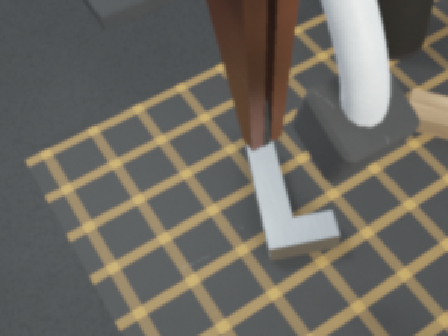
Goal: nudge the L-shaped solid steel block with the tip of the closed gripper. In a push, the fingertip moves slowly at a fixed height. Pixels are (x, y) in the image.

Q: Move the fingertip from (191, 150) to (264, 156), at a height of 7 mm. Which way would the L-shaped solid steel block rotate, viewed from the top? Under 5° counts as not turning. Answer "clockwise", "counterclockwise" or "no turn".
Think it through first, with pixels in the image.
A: In the image, it goes mostly right.
The center of mass is at (282, 206).
The push's line passes above the center of mass.
Pushing right, above the center of mass, turns it clockwise.
Answer: clockwise
